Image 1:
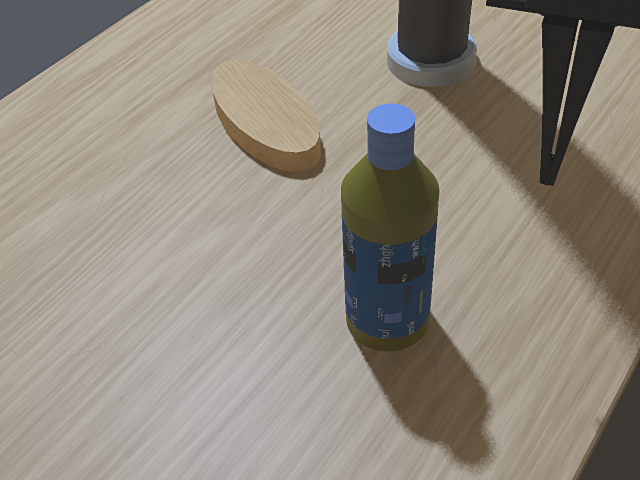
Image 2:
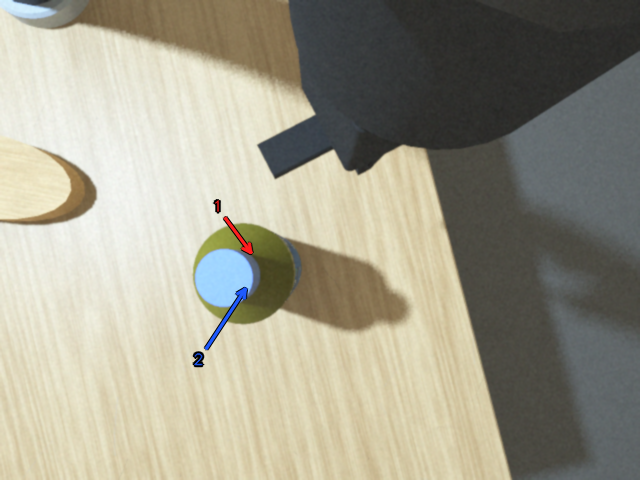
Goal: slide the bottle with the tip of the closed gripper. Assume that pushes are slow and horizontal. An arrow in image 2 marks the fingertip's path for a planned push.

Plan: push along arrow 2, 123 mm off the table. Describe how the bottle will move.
It starts to tip over.
